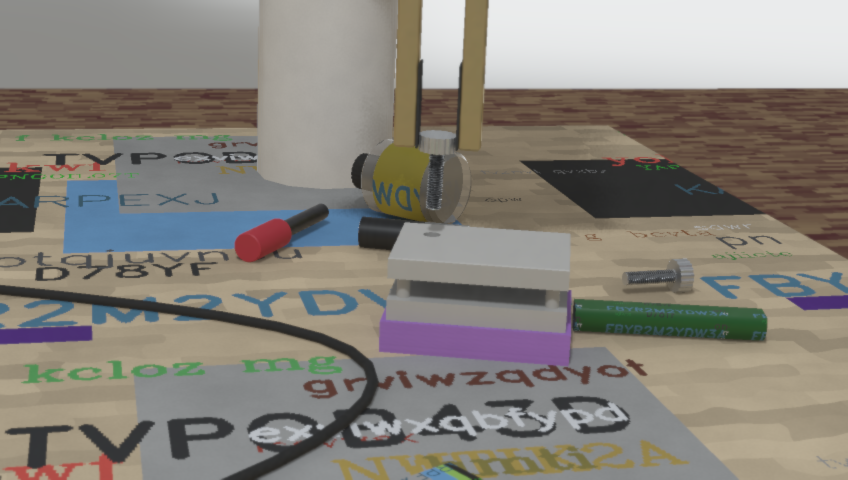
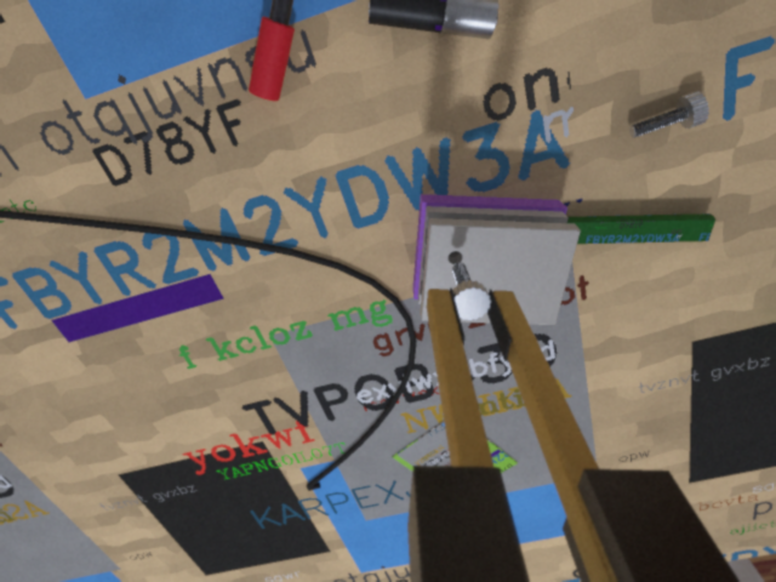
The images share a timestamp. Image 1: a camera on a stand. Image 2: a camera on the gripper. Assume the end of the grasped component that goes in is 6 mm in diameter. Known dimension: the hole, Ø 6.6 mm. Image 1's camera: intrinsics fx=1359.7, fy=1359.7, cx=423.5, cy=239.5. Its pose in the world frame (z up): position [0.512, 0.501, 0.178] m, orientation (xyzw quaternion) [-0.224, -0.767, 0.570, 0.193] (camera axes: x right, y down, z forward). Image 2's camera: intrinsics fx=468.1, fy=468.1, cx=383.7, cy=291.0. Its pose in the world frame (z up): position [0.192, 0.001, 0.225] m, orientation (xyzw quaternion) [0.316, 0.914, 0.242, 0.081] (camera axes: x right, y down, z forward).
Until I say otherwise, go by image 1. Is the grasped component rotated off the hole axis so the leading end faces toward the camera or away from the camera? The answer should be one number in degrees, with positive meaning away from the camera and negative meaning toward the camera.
2
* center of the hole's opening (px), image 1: (432, 234)
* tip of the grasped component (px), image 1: (433, 207)
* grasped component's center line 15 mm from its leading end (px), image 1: (436, 169)
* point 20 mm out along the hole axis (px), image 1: (434, 183)
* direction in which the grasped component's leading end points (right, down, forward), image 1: [-0.06, 0.95, 0.31]
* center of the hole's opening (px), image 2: (455, 257)
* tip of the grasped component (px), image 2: (458, 268)
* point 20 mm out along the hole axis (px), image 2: (462, 278)
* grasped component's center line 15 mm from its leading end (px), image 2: (465, 285)
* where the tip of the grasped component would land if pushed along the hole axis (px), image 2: (455, 257)
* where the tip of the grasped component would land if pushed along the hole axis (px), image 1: (432, 234)
